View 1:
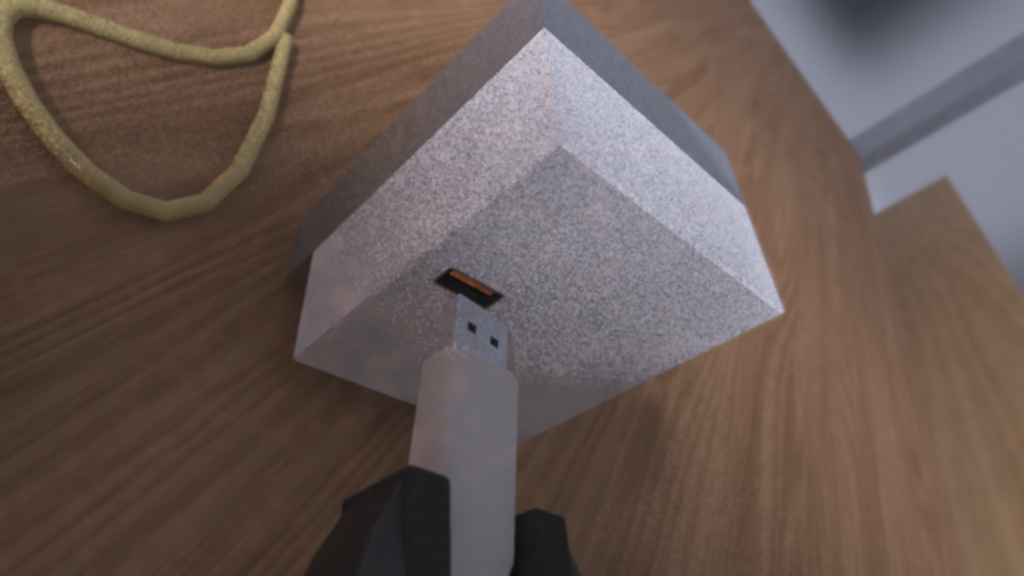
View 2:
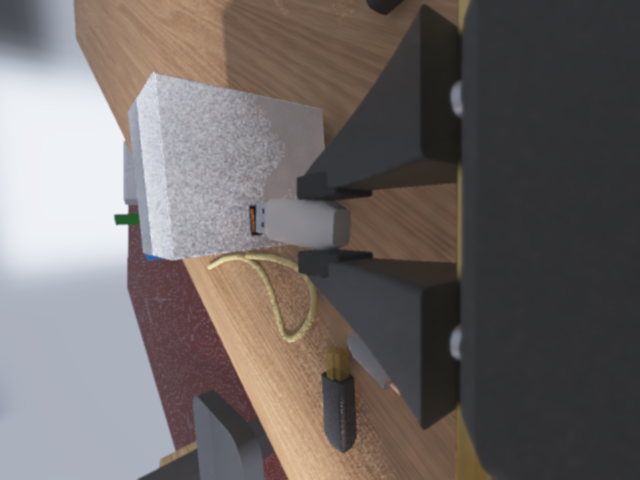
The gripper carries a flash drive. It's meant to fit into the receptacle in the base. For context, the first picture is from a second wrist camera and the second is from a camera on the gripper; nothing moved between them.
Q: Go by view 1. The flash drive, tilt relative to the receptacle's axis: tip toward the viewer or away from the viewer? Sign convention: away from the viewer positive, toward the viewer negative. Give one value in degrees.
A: 4
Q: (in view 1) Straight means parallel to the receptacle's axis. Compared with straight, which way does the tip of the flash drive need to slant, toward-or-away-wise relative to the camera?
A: Toward the camera
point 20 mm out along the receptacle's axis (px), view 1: (469, 386)
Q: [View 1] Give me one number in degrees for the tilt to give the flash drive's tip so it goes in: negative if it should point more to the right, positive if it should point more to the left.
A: +4°
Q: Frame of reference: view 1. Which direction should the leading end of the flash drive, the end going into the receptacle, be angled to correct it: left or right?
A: left
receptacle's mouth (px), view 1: (469, 288)
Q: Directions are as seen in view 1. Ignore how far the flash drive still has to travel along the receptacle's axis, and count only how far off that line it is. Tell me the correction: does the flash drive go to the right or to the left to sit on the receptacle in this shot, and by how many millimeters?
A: To the left, 1.2 millimeters
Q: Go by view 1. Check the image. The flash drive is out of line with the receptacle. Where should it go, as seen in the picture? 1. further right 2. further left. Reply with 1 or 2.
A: 2
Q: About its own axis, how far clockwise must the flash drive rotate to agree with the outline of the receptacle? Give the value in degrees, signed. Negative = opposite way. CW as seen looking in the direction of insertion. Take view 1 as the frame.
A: -3
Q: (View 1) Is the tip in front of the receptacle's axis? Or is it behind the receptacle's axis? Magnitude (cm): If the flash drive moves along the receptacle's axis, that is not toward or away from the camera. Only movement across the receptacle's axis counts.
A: 0.05 cm behind
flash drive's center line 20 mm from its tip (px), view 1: (467, 413)
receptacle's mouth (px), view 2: (255, 220)
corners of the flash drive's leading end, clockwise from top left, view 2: (256, 202), (266, 202), (265, 231), (255, 231)
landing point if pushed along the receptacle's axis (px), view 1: (475, 290)
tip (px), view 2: (260, 217)
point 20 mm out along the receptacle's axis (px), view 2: (281, 219)
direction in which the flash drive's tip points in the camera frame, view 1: [0.03, -0.74, 0.67]
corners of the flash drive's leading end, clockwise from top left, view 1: (442, 303), (460, 292), (508, 325), (491, 335)
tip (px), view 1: (476, 314)
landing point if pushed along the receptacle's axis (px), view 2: (254, 217)
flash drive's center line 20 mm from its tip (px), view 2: (288, 220)
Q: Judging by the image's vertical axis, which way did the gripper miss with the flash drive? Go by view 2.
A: Up
